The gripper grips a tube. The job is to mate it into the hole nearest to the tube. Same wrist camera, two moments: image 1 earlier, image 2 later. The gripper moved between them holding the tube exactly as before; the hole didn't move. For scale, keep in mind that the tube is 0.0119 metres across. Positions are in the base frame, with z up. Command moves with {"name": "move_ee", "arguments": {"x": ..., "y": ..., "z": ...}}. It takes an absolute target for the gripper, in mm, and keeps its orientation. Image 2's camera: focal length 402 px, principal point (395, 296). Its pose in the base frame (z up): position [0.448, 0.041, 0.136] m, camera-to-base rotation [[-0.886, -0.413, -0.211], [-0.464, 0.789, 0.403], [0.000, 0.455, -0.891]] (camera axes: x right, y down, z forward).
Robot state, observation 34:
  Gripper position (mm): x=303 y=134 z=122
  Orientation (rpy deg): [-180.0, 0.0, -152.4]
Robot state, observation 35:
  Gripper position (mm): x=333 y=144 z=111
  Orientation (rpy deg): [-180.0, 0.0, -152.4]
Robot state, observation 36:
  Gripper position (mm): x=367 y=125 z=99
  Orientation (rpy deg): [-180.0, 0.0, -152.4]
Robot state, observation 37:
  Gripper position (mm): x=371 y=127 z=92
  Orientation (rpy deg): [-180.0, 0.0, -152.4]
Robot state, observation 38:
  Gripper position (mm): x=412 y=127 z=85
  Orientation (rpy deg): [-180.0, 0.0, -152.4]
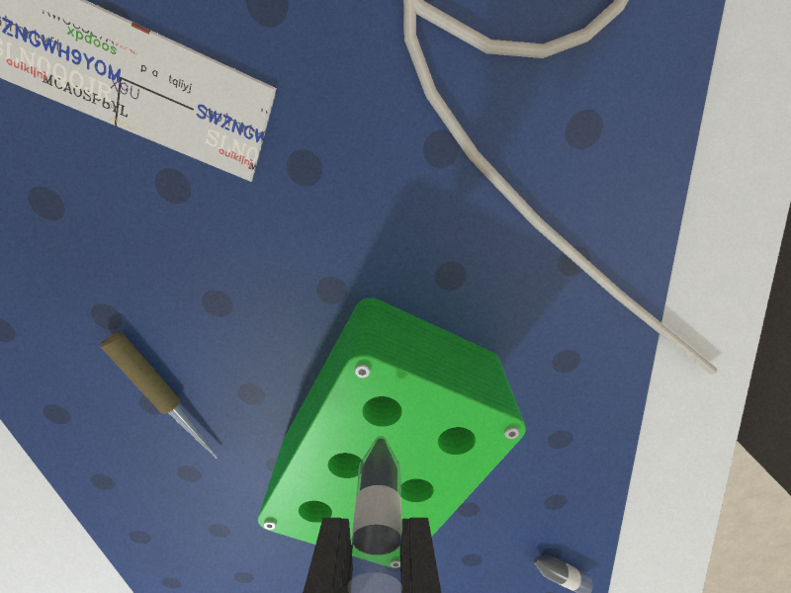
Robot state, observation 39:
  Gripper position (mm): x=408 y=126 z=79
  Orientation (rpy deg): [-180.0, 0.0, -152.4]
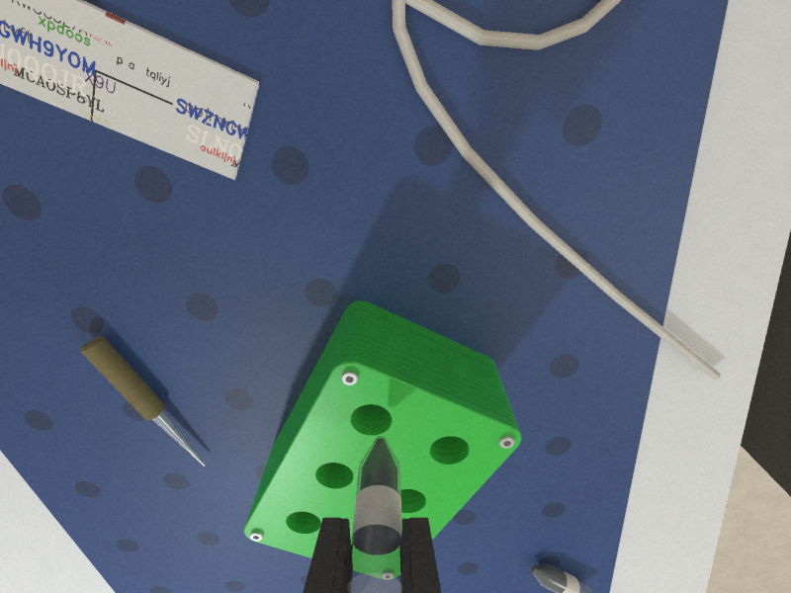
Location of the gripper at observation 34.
x=303 y=134 z=122
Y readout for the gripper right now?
126 mm
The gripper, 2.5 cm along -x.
{"name": "move_ee", "arguments": {"x": 383, "y": 126, "z": 79}}
